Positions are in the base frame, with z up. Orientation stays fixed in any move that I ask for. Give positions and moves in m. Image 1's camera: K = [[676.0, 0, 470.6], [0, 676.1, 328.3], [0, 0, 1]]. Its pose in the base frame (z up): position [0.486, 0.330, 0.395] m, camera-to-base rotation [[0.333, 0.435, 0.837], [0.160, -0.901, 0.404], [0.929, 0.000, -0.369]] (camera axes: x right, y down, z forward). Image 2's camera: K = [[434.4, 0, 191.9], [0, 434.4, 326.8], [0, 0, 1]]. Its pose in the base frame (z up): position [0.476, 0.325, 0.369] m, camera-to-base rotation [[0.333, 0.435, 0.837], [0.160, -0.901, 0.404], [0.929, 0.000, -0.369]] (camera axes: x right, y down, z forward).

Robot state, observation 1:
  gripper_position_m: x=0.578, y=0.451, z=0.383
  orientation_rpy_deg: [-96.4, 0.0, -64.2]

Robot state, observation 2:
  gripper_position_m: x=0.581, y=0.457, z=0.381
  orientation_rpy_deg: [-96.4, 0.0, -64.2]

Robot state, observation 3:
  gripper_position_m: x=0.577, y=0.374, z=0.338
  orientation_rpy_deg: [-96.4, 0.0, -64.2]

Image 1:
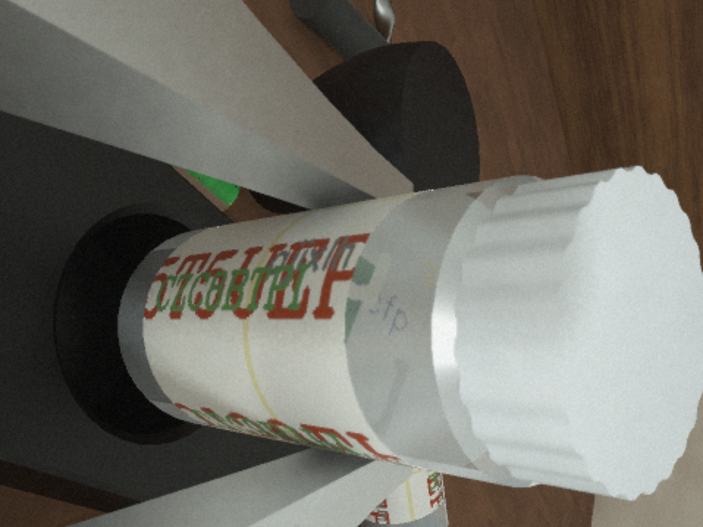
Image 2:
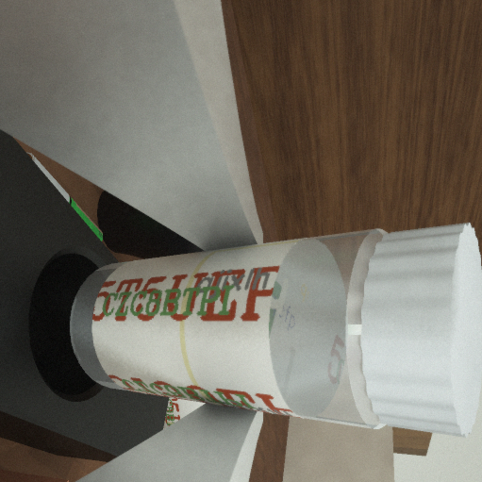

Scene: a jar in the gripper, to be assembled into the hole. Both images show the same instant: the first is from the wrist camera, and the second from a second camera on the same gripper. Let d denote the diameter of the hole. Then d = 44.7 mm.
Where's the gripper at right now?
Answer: x=0.577, y=0.374, z=0.338

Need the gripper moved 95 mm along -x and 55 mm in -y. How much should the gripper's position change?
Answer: x=-0.095, y=-0.055, z=0.000

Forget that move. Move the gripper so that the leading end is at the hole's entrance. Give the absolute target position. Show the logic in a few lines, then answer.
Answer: Now at x=0.577, y=0.374, z=0.338
Move by x=0.001, y=0.001, z=-0.014
x: 0.577 + 0.001 = 0.578
y: 0.374 + 0.001 = 0.375
z: 0.338 - 0.014 = 0.324
=> x=0.578, y=0.375, z=0.324
